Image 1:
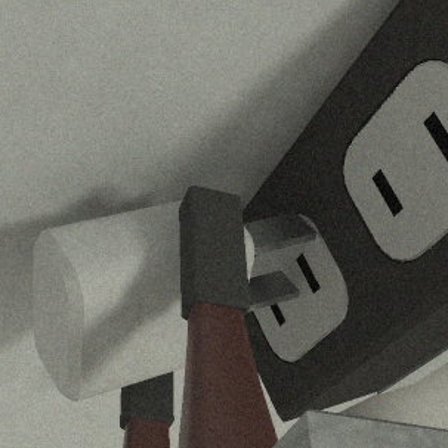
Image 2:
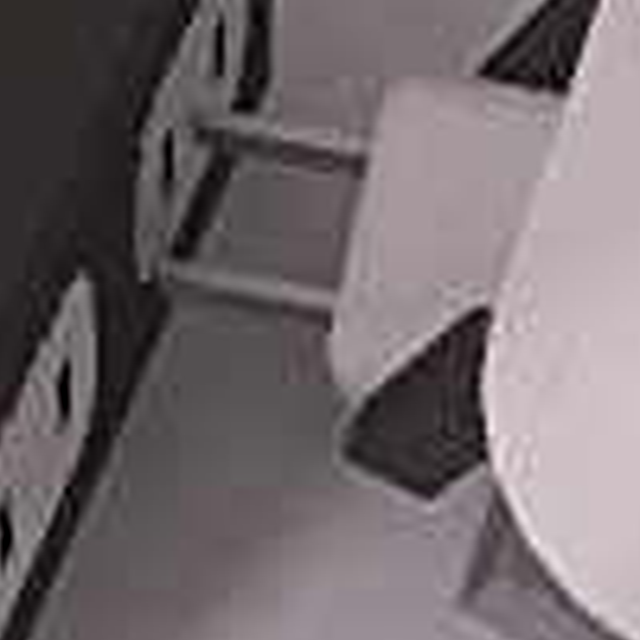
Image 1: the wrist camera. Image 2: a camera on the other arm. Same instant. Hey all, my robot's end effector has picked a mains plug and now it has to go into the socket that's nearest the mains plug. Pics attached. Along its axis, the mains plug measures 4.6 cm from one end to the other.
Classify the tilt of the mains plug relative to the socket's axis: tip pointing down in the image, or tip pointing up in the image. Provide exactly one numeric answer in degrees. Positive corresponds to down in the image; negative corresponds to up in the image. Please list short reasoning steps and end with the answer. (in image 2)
Tip at x=173, y=200
20 mm back along its center line: x=420, y=247
If it were straight, that would be at x=416, y=263
The difference has a component of 16.3 px up in the image
At about 12.8 px/mm, that's 16.3 / 12.8 = 1.3 mm
Its tail end leans asin(1.3 / 20) = 4° that way, so its tip points down in the image
Answer: 4
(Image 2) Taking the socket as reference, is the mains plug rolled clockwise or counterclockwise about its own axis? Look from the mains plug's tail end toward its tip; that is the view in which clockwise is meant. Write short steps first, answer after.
Across its tip, its midline runs from x=152, y=285 to x=193, y=116
Matched to the socket, that would run from x=149, y=268 to x=196, y=134
So it's rolled about 23° counterclockwise
Answer: counterclockwise
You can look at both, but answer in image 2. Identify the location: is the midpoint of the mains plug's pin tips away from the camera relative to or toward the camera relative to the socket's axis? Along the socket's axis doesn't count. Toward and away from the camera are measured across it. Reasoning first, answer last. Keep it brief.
Image 2: tip at x=173, y=200, socket at x=194, y=106
Image 1: tip at x=298, y=255, socket at x=290, y=290
Let g be the gap along the axis, d the offset away from image 2's camera, and s the offset downward in image 2
s ≈ 7.6 mm
In image 2 it looks 0.2 mm out along the axis: 0.98 g + 0.21 d = 0.2
In image 1 it looks -5.8 mm across the axis (down is positive): -0.5 d - 0.87 s = -5.8
Solving: g = 0.6 mm, d = -1.6 mm
Answer: toward
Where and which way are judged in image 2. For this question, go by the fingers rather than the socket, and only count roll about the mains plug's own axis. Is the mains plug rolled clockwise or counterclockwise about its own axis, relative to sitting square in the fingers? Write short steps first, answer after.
Across its tip, its midline runs from x=152, y=285 to x=193, y=116
Square in the fingers, that would run from x=149, y=274 to x=196, y=128
So it's rolled about 16° counterclockwise
Answer: counterclockwise
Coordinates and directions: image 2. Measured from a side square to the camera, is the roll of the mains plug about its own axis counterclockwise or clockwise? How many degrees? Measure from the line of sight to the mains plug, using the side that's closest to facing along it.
clockwise, 16 deg
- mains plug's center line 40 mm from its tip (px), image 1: x=88, y=310
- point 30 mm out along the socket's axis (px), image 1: x=144, y=324
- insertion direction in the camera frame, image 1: [0.87, -0.19, 0.46]
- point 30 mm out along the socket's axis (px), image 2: x=559, y=198
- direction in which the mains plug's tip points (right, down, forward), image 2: [-0.97, -0.19, 0.13]
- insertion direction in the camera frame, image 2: [-0.96, -0.25, 0.14]
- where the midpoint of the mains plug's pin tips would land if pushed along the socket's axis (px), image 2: x=166, y=198
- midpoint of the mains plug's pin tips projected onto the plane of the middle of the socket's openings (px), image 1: x=300, y=254
